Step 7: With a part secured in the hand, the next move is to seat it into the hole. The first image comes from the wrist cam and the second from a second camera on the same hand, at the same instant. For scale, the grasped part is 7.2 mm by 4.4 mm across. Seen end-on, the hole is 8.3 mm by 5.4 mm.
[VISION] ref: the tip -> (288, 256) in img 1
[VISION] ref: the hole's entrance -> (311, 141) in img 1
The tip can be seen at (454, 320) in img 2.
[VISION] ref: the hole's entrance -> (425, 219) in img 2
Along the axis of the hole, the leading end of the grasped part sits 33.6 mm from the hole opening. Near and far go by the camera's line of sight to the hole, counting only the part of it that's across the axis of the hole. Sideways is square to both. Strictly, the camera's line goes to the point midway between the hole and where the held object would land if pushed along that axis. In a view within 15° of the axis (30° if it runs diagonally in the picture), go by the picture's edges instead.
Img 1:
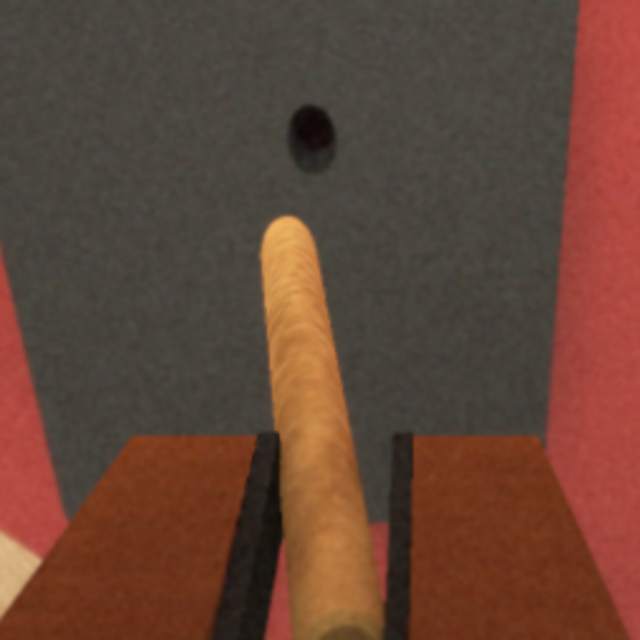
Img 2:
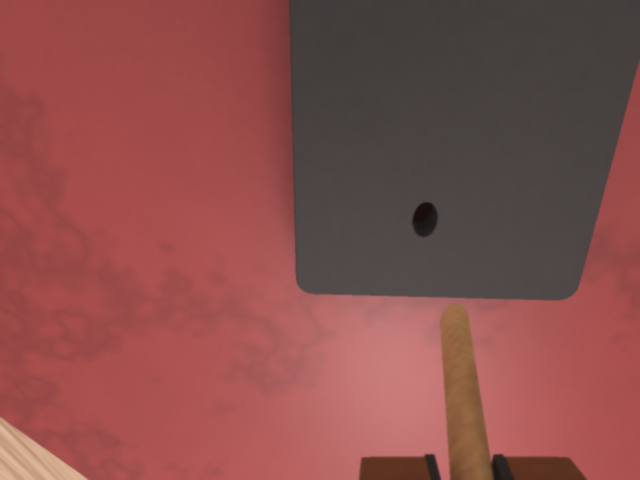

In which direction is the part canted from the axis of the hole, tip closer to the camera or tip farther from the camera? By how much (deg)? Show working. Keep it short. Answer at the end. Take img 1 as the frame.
If it were straight, the part would be seen about 28° from end-on
It's seen about 26° from end-on
Its tail end leans 28 - 26 = 2° closer to the camera, so its tip points farther from the camera
Answer: 2° farther
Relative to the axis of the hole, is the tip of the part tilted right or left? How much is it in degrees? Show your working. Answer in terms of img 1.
Tip at (288, 256)
30 mm back along its center line: (320, 491)
If it were straight, that would be at (251, 508)
The difference has a component of 66.0 px right
At about 18.43 px/mm, that's 66.0 / 18.43 = 3.6 mm
Its tail end leans asin(3.6 / 30) = 7° that way, so its tip points left
Answer: 7° left
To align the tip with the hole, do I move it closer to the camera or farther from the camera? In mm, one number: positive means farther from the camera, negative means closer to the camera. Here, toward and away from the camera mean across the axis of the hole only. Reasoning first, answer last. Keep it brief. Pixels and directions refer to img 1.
Img 1: tip at (288, 256), hole at (311, 141)
Img 2: tip at (454, 320), hole at (425, 219)
Let g be the gap along the axis, d the offset away from img 1's camera, and s the offset to the right in img 1
s ≈ -0.6 mm
In img 1 it looks 9.3 mm out along the axis: 0.36 g + 0.93 d + 0.01 s = 9.3
In img 2 it looks 16.7 mm out along the axis: 0.42 g - 0.75 d - 0.51 s = 16.7
Solving: g = 33.6 mm, d = -3.0 mm
Answer: +3.0
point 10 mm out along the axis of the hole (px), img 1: (307, 176)
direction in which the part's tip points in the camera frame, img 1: [-0.18, -0.48, 0.86]
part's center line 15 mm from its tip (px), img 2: (461, 387)
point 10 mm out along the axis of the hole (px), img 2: (432, 239)
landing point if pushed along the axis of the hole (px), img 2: (424, 232)
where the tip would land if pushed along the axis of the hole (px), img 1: (309, 114)
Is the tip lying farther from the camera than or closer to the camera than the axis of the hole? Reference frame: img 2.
farther
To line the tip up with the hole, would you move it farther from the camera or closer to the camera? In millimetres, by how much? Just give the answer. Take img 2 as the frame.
2.8 mm closer
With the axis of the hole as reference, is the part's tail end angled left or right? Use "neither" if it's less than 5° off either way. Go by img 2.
left
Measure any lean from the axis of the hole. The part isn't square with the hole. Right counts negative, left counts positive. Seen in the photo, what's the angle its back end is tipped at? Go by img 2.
7°
